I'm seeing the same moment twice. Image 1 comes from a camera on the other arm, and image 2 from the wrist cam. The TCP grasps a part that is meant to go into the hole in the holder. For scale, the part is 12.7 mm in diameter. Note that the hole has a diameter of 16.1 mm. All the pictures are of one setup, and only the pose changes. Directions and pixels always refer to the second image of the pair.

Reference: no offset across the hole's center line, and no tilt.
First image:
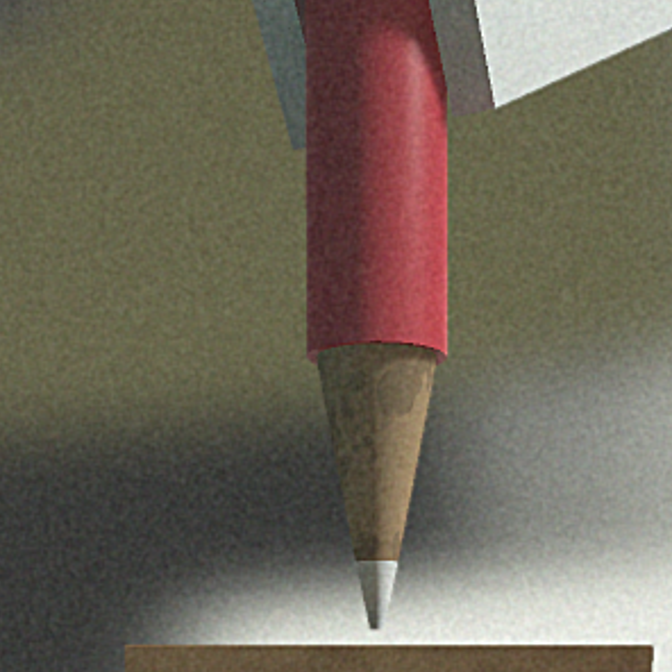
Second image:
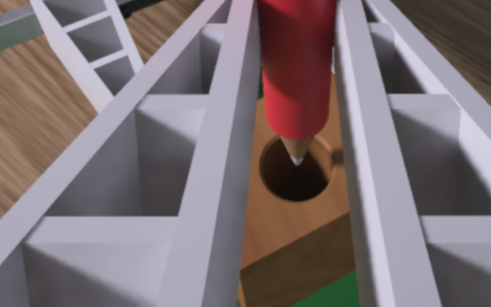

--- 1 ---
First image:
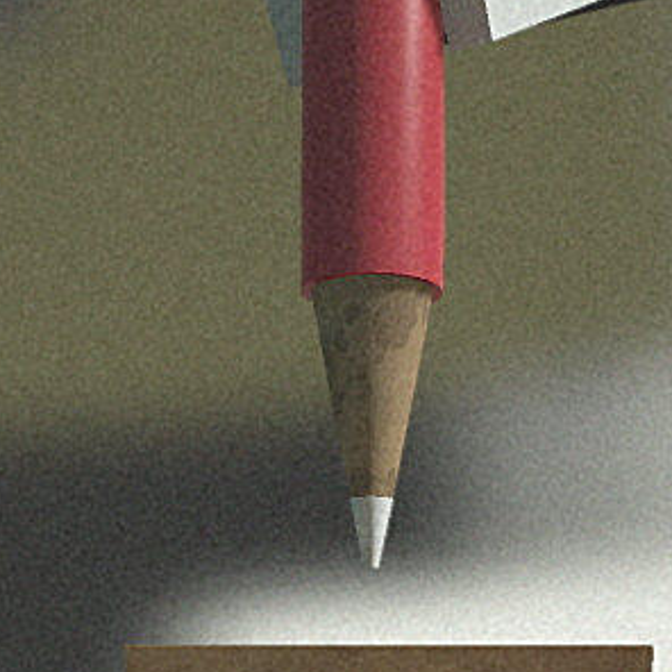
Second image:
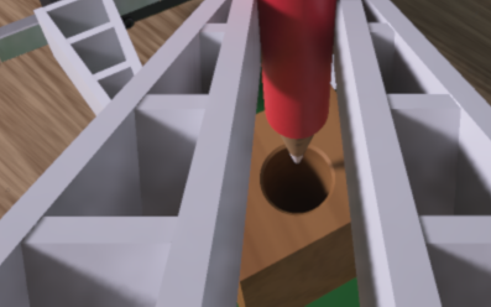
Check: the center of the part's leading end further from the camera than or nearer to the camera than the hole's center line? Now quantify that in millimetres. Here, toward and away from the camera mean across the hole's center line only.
Further, 1.1 mm
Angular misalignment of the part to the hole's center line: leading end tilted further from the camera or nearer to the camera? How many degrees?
Further, 0.5°
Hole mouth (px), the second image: [297, 177]
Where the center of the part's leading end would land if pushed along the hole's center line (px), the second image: [297, 173]
